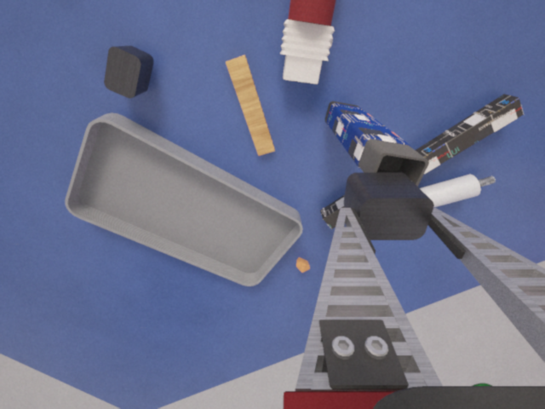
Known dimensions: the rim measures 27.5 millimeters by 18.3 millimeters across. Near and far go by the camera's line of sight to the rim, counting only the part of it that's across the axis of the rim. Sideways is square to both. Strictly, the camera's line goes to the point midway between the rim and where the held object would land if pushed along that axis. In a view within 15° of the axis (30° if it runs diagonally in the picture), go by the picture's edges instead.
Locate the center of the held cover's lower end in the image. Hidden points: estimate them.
(374, 191)

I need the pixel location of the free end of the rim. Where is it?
(399, 172)

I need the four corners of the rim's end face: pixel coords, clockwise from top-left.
(381, 152), (431, 160), (415, 190), (368, 183)

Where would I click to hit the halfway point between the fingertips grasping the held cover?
(387, 211)

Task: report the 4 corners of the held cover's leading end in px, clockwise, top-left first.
(347, 172), (408, 172), (398, 209), (342, 209)

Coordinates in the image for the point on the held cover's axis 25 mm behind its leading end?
(391, 216)

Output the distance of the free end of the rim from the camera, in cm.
16.0 cm

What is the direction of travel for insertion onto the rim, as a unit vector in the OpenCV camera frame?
[-0.03, -0.52, 0.86]

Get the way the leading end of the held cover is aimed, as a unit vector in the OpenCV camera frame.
[0.00, -0.49, 0.87]

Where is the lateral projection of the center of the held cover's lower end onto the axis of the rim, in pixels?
(401, 173)

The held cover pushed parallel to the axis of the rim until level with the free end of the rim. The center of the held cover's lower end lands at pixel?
(372, 189)

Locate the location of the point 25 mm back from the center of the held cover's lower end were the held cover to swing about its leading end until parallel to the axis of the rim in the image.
(392, 217)

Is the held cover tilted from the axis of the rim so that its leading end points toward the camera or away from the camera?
Away

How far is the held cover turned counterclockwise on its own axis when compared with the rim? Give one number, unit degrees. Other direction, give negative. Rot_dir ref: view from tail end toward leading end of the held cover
10

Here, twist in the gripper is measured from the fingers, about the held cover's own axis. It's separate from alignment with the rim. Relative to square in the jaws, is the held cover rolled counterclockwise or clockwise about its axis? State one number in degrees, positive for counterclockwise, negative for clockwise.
0

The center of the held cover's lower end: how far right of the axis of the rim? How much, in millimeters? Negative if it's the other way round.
-16

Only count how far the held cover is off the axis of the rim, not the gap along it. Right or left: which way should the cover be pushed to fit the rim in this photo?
It should be pushed to the right.
